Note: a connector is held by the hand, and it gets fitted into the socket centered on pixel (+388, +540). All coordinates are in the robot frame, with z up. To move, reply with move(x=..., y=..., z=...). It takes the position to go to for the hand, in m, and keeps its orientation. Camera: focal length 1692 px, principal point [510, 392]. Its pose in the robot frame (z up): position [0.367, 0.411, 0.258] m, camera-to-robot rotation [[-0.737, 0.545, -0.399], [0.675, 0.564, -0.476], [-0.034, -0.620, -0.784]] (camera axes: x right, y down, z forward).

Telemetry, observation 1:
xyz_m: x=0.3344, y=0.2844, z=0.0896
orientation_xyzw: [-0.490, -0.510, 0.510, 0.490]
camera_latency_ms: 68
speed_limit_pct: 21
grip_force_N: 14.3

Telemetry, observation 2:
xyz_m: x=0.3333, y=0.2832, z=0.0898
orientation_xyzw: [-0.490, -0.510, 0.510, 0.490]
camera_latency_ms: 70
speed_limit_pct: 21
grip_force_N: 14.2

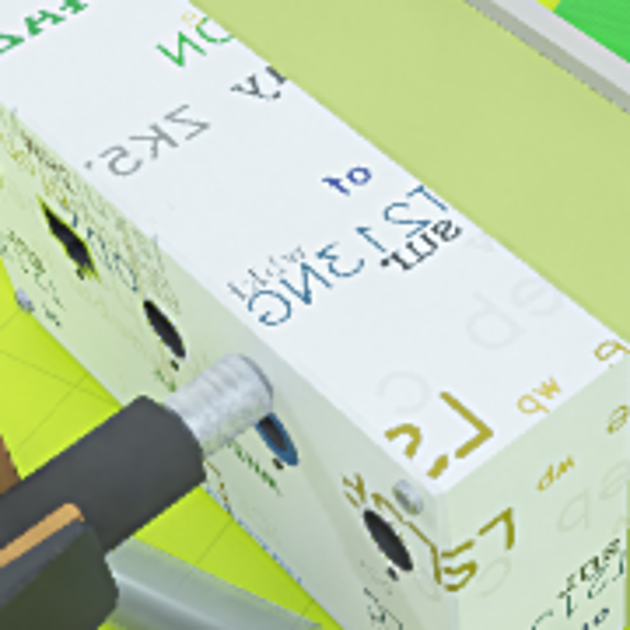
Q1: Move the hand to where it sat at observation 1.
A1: move(x=0.3344, y=0.2844, z=0.0896)
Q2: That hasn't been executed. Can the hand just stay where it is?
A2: move(x=0.3333, y=0.2832, z=0.0898)
